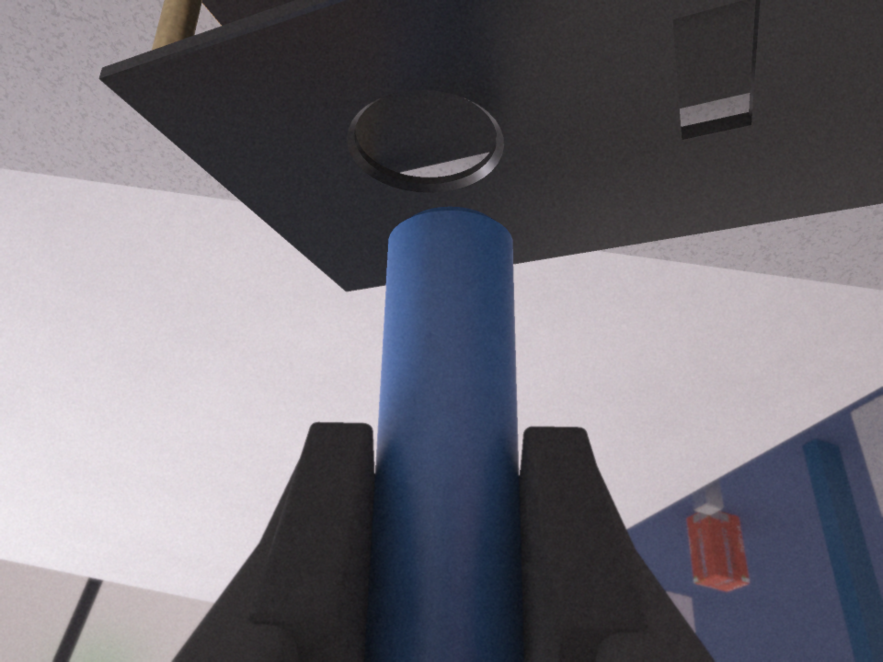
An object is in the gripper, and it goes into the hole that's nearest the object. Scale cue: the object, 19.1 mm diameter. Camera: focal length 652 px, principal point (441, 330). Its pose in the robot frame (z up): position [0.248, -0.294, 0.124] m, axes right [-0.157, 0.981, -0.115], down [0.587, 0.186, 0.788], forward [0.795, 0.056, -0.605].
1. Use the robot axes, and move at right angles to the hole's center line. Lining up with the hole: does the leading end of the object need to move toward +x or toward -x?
-x
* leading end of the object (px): (450, 234)
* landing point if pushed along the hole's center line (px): (451, 174)
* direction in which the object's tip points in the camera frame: [0.02, -0.92, 0.39]
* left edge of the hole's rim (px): (354, 145)
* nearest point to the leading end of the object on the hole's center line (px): (423, 208)
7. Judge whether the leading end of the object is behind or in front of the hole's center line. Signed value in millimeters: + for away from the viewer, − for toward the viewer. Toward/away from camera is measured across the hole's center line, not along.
7
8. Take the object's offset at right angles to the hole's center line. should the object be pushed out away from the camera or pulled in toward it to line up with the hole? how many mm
pulled in toward the camera, 7 mm
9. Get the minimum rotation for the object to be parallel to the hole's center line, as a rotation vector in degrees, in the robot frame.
[0, 0, 0]
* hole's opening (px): (425, 146)
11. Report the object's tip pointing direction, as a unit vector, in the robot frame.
[-0.23, -0.13, -0.96]
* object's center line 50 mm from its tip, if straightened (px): (445, 578)
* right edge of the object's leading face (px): (499, 235)
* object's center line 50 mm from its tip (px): (445, 578)
